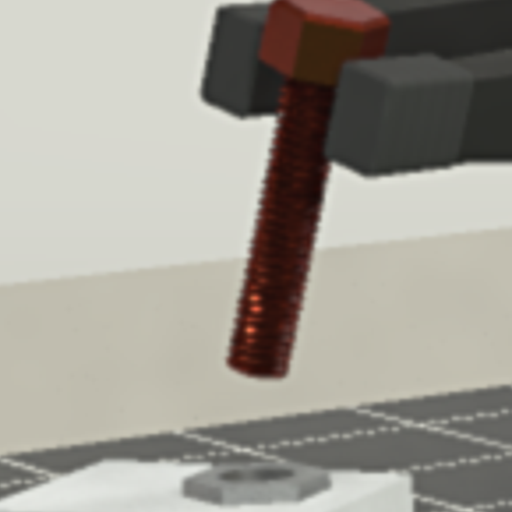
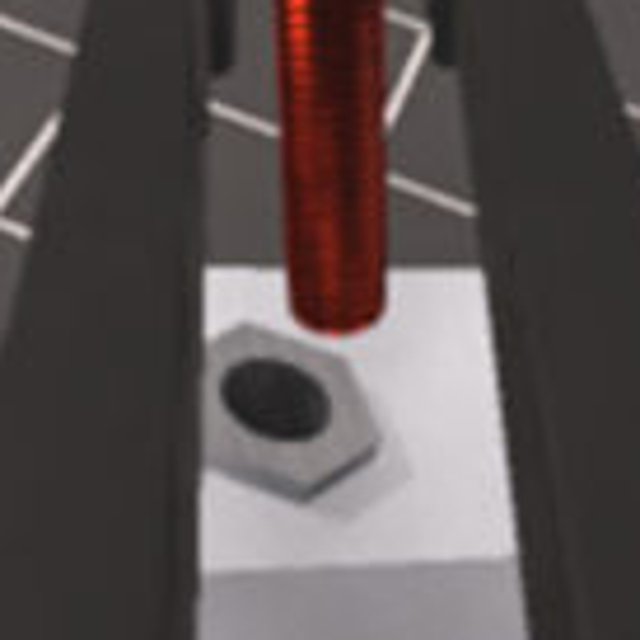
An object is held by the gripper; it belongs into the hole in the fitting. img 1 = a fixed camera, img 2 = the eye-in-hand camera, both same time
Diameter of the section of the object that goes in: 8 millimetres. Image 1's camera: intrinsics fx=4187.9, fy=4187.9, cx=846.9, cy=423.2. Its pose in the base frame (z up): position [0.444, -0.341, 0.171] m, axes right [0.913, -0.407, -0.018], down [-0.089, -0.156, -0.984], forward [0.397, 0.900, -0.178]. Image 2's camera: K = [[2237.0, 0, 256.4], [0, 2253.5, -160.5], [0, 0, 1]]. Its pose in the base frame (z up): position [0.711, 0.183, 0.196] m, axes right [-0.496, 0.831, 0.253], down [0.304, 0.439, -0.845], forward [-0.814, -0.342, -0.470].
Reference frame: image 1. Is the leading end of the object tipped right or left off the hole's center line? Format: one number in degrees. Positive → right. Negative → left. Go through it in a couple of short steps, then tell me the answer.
Leading end at (256, 368)
30 mm back along its center line: (305, 135)
If it were straight, that would be at (245, 121)
The difference has a component of 58.3 px right
At about 8.45 px/mm, that's 58.3 / 8.45 = 6.9 mm
Its top leans asin(6.9 / 30) = 13° that way, so its leading end points left
Final answer: -13

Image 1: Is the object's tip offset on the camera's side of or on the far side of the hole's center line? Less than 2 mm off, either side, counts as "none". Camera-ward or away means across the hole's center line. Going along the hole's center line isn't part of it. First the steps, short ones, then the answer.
Image 1: leading end at (256, 368), hole at (256, 474)
Image 2: leading end at (337, 304), hole at (276, 399)
Let g be the gap along the axis, d the offset away from image 1's camera, and s the offset to the right in image 1
s ≈ 0.6 mm
In image 1 it looks 12.8 mm out along the axis: 0.98 g + 0.19 d = 12.8
In image 2 it looks 2.0 mm across the axis (right is positive): 0.84 d - 0.54 s = 2.0
Solving: g = 12.5 mm, d = 2.8 mm
Final answer: Far side

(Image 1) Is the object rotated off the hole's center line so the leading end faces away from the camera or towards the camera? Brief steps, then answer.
If it were straight, the object would be seen about 81° from end-on
It's seen about 71° from end-on
Its top leans 81 - 71 = 10° towards the camera, so its leading end points away from the camera
Final answer: Away
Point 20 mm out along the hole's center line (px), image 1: (249, 311)
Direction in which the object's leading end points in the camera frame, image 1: [-0.24, 0.92, 0.31]
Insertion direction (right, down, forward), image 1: [0.02, 0.98, 0.18]
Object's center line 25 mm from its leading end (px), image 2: (330, 33)
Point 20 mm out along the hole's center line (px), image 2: (344, 204)
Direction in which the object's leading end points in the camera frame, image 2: [0.04, 0.86, 0.51]
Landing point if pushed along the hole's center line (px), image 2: (294, 424)
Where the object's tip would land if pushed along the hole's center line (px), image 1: (261, 470)

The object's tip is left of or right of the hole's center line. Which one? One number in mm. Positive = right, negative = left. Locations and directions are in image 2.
+2.0

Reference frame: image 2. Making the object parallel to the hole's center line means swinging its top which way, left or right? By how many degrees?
Right, 16 degrees

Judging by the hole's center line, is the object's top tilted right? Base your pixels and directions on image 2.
No
